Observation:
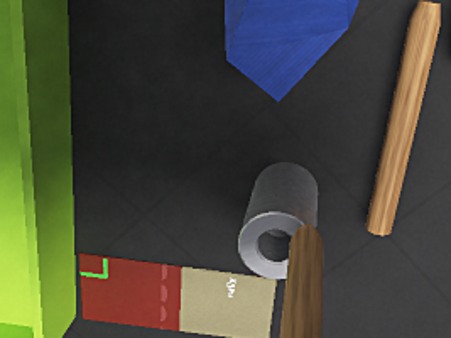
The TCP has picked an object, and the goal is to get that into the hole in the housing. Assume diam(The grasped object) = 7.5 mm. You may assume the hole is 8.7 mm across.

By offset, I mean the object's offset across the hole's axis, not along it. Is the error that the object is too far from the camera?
No
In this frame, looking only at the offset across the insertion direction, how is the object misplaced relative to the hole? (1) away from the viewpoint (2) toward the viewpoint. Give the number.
2
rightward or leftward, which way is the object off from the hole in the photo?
rightward
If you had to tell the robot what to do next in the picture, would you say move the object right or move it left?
I'd say move it left.
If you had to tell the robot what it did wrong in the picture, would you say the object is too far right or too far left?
I'd say it's too far right.
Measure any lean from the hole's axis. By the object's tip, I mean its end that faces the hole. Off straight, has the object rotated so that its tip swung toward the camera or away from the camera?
Toward the camera
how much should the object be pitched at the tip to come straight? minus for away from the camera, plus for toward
-2.7°
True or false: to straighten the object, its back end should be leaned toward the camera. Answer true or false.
true
